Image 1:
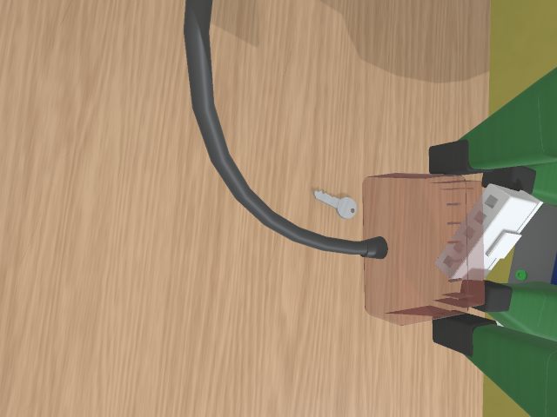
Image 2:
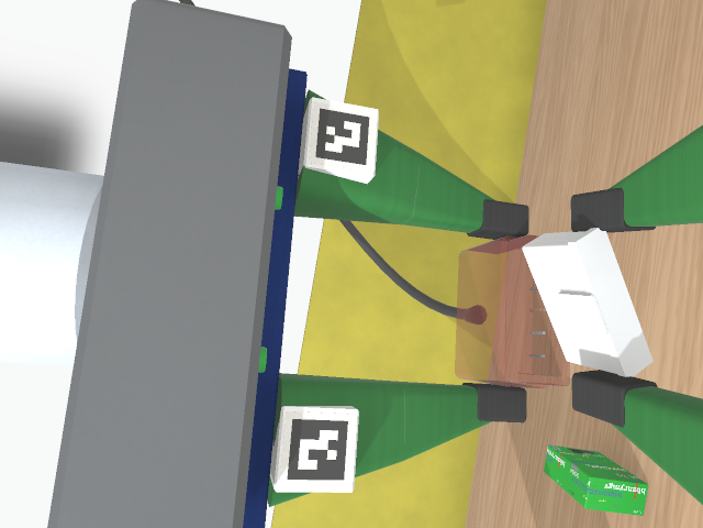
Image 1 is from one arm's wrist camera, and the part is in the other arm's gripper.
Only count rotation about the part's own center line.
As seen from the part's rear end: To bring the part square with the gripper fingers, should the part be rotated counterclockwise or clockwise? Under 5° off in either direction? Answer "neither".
Clockwise

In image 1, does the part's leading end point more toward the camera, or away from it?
Toward
